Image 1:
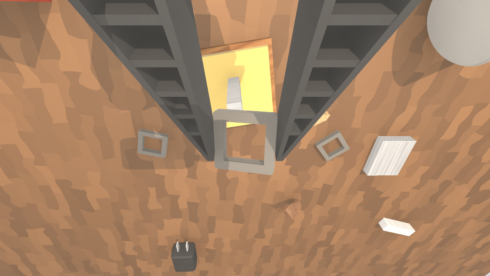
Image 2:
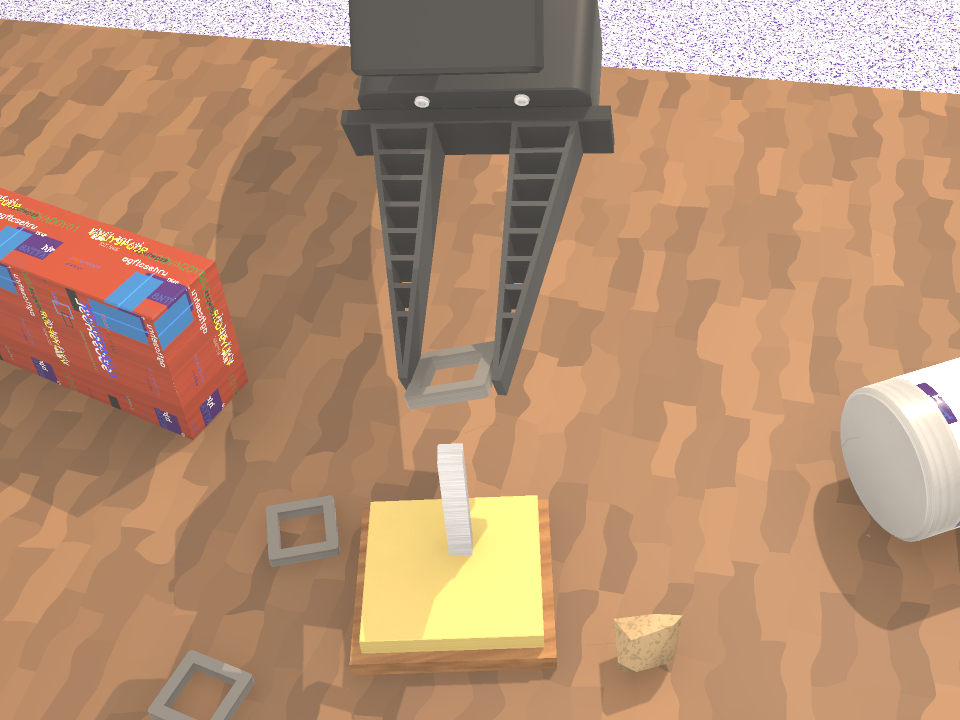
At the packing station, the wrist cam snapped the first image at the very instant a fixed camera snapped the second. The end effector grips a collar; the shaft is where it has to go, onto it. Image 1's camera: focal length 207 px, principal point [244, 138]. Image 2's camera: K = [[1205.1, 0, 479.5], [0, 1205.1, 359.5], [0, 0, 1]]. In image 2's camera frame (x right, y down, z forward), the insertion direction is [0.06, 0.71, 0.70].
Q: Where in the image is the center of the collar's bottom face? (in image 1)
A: [246, 139]

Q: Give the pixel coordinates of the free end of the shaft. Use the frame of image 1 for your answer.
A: [234, 109]

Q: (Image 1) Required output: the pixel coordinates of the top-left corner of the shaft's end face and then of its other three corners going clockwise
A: [226, 104], [241, 102], [243, 115], [229, 117]

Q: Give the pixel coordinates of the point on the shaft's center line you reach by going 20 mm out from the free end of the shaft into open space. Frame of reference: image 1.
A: [235, 126]

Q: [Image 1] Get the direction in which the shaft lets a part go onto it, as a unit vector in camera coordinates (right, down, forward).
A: [-0.05, -0.53, 0.84]

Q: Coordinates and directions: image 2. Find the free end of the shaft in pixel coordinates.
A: [450, 453]

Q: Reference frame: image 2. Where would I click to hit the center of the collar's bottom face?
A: [456, 381]

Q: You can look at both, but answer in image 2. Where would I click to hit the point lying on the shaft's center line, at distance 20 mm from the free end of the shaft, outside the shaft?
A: [445, 413]

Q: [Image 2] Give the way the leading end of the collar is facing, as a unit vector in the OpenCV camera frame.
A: [0.29, 0.84, 0.47]

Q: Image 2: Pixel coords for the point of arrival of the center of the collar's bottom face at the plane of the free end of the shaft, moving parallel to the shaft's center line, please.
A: [463, 451]

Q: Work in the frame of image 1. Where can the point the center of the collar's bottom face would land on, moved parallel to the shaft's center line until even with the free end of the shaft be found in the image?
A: [242, 108]

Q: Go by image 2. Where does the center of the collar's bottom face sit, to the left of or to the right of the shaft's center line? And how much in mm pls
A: 4.7 mm right

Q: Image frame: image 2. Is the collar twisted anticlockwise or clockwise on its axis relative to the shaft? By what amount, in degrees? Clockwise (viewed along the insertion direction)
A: 8 deg clockwise

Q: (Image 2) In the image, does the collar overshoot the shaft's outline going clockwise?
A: Yes.

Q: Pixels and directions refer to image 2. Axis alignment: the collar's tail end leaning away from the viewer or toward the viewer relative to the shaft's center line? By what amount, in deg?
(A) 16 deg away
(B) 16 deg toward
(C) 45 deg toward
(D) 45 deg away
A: A

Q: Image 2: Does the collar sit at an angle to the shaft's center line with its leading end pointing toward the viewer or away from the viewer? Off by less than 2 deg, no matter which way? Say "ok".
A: Toward

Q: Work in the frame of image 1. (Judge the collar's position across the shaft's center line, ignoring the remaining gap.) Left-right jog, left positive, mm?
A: 4.7 mm
